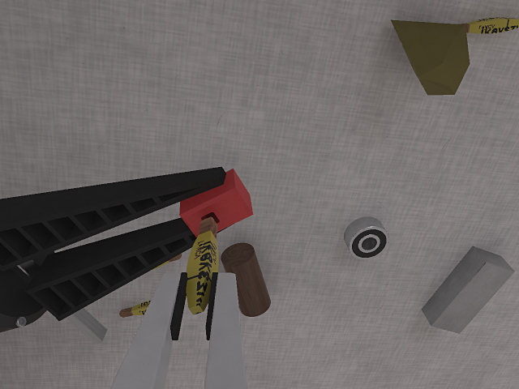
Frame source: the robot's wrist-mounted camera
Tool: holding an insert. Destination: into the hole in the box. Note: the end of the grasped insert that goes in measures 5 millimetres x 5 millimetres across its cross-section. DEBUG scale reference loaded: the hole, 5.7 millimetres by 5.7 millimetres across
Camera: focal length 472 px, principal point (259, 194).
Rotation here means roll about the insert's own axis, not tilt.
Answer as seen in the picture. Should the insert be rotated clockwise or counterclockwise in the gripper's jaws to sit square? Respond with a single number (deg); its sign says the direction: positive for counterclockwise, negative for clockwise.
-24
